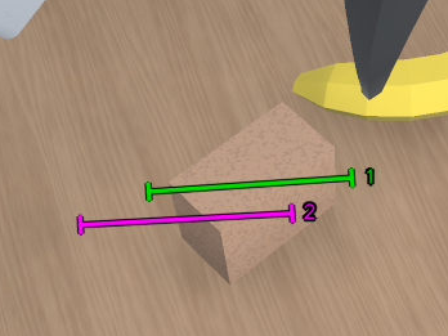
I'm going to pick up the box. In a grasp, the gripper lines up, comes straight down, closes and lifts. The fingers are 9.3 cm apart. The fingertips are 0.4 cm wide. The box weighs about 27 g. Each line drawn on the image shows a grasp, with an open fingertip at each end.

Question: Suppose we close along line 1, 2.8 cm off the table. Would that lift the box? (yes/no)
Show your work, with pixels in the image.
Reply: Open fingertips: (148, 191) and (351, 177)
Way in: clear.
The fingers overlap it by 1.8 cm from their tips.
Width at the pads: 5.2 cm
Once gripped, the pads press on it about 20° from head-on.
Weight: about 27 g
Center of mass: (256, 193), 0.4 cm horizontally from the middle of where it's gripped
The pads can hold that.
Answer: yes
